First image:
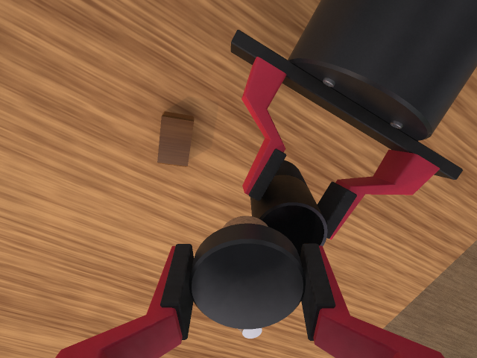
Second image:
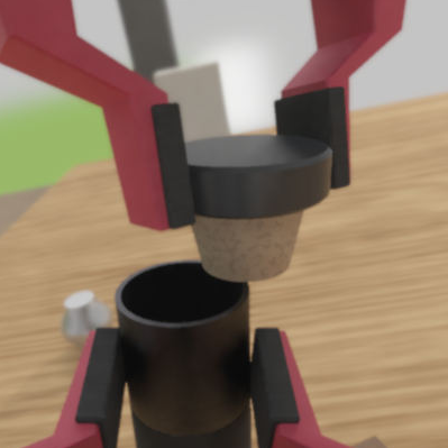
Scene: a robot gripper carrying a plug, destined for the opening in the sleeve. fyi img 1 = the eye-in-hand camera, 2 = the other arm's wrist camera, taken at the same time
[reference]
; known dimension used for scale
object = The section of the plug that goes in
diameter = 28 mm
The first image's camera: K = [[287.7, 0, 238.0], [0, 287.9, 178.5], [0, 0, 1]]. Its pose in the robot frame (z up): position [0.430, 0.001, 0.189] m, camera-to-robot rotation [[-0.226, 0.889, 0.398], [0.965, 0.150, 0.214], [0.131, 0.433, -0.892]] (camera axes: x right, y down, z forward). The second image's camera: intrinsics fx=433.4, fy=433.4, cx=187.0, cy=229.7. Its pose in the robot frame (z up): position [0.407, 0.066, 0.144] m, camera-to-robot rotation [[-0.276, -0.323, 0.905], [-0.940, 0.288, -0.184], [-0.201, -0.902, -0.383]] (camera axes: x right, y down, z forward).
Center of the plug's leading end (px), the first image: [245, 238]
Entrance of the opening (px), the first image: [290, 235]
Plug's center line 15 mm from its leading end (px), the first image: [246, 261]
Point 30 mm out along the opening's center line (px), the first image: [304, 287]
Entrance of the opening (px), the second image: [181, 288]
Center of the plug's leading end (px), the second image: [245, 261]
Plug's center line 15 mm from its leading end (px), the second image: [244, 205]
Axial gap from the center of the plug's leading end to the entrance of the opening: 1.3 mm
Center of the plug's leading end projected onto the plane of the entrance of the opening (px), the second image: [245, 265]
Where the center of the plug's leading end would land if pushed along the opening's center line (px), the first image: [245, 236]

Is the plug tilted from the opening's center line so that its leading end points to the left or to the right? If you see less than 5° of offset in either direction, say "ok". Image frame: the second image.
ok

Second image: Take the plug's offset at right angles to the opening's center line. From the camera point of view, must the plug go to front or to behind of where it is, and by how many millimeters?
To front, 10.7 mm
